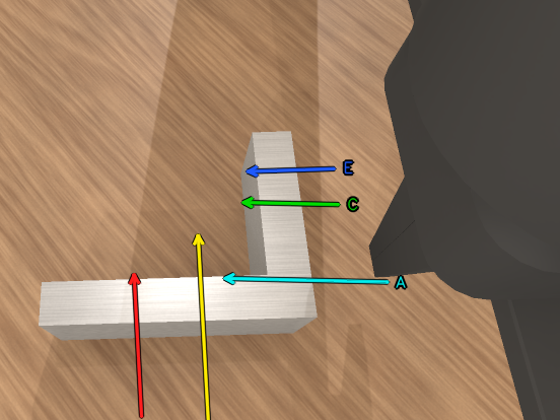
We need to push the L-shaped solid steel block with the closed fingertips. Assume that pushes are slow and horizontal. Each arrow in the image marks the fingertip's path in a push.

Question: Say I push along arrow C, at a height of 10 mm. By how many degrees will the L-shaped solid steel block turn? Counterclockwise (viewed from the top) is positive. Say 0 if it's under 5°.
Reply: 13
